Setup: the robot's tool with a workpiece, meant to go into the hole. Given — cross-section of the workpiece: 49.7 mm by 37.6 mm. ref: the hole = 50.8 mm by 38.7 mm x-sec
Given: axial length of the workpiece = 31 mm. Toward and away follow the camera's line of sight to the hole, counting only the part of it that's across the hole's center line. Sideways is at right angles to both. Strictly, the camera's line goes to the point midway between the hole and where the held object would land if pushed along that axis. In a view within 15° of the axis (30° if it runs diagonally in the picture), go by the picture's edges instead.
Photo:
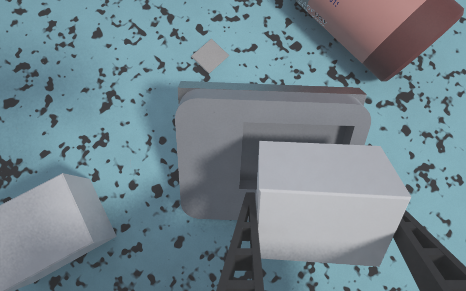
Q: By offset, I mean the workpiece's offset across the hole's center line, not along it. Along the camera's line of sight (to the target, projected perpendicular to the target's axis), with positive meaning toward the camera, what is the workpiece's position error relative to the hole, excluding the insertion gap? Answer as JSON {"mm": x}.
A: {"mm": -4.1}

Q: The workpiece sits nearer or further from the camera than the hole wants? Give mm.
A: Further, 4.1 mm.

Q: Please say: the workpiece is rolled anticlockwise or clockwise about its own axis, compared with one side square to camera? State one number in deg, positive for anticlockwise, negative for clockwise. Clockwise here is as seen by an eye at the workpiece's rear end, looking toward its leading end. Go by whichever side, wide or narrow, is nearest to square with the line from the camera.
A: -17.7

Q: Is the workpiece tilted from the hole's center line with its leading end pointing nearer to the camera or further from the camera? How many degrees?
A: 0.7° nearer

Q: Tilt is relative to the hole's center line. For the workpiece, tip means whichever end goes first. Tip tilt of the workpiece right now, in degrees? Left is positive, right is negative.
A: -5.5°

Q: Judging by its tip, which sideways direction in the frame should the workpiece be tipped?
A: Left

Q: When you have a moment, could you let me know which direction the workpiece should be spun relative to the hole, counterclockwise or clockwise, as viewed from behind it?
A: Clockwise

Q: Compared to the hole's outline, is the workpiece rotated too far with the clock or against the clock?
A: against

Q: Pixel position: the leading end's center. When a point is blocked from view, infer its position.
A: [312, 177]

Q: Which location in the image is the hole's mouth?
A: [293, 159]

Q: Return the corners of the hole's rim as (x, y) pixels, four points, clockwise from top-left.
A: [243, 122], [354, 126], [336, 191], [239, 189]

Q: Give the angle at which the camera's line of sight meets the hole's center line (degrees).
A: 35.4

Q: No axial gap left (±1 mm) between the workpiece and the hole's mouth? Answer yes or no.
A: No

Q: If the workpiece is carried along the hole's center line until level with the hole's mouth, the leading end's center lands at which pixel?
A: [306, 162]
